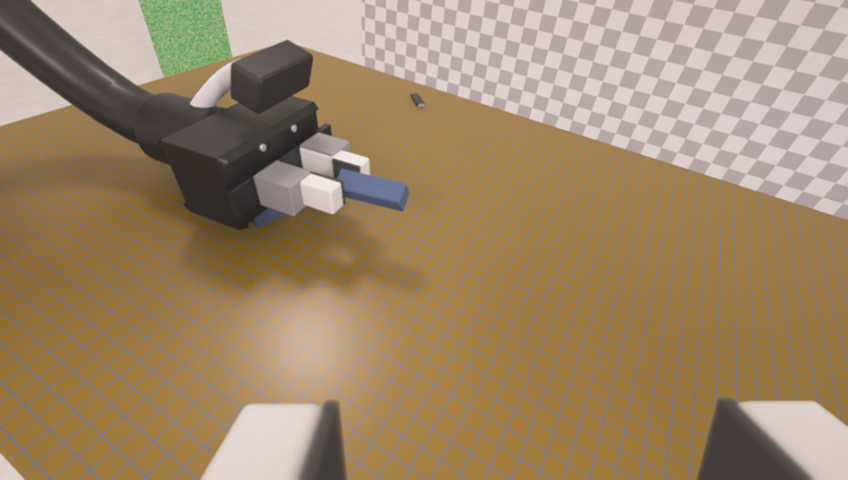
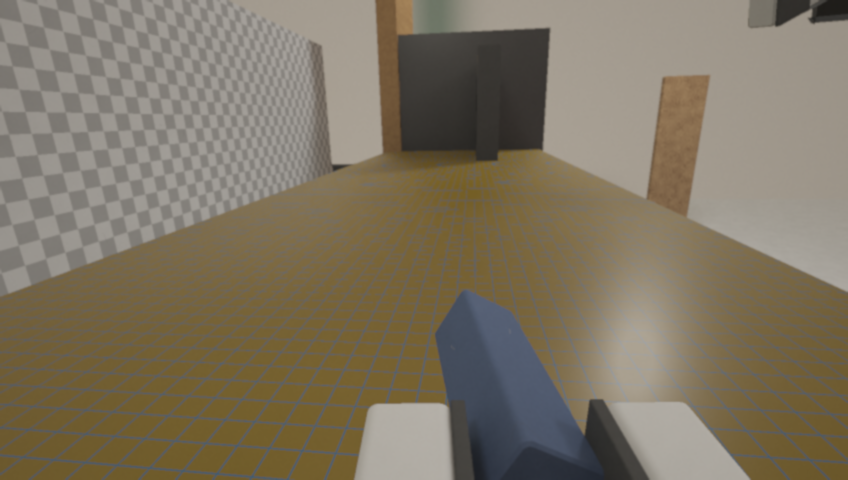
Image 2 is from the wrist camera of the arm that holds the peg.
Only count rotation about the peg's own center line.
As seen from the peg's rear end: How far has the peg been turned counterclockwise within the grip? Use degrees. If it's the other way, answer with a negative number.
-31

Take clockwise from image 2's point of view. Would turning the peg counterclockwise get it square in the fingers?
yes

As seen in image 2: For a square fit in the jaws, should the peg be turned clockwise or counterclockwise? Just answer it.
counterclockwise

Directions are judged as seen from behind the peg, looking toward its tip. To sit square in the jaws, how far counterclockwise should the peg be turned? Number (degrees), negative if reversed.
31
